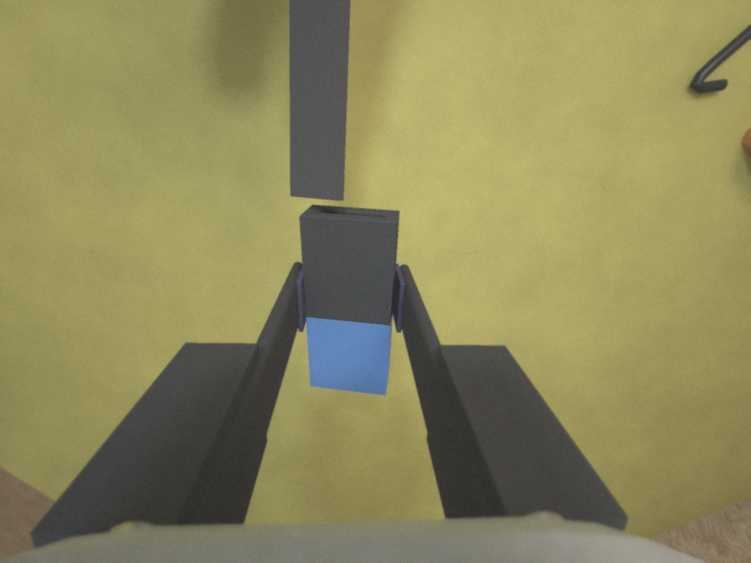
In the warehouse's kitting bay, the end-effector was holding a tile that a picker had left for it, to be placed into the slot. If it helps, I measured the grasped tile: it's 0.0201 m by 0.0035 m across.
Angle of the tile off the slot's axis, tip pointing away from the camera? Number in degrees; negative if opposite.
-12
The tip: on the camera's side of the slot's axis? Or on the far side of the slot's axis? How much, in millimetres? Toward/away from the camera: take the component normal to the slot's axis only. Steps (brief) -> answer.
Tip at (315, 198), slot at (351, 212)
Gap along the axis ≈ 4.0 mm
Pushed straight in, it lands at (316, 210)
Its miss has a component of 1.6 px away from the camera
Scale that way ≈ 0.88 px/mm
Offset = 1.6 / 0.88 = 1.8 mm
Final answer: 1.8 mm to the far side
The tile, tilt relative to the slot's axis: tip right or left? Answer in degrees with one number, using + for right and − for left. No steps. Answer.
-3
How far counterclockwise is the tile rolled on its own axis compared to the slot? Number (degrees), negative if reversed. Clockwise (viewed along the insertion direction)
-30
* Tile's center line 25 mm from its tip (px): (317, 111)
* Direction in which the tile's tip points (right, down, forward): [-0.06, 0.97, 0.25]
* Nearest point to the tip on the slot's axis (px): (351, 200)
